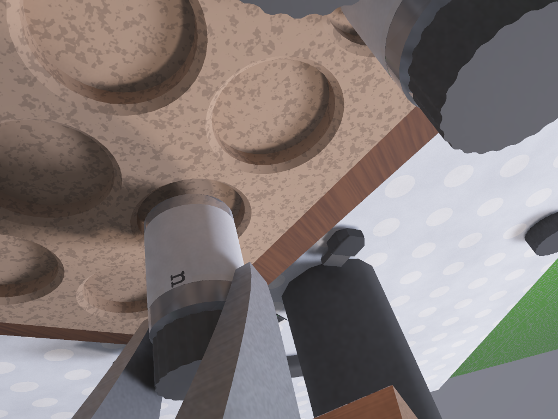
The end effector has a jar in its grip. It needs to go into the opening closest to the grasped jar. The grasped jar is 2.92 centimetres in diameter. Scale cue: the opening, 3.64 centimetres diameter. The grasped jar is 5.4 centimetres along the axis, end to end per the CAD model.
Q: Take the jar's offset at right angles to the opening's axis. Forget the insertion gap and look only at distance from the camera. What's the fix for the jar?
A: Move it away from the camera.
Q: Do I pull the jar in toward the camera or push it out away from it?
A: Push it out away from the camera, 1 mm.
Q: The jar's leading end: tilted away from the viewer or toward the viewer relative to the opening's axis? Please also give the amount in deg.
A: 0.0 degrees
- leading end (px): [189, 219]
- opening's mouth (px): [193, 221]
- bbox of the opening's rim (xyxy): [136, 183, 245, 253]
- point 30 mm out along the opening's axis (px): [204, 298]
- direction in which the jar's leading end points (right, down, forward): [-0.24, -0.74, 0.63]
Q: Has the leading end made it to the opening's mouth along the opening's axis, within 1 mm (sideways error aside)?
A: yes
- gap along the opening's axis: 0 mm
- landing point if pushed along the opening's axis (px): [188, 219]
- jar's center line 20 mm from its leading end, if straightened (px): [196, 269]
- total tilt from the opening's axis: 0.2 degrees
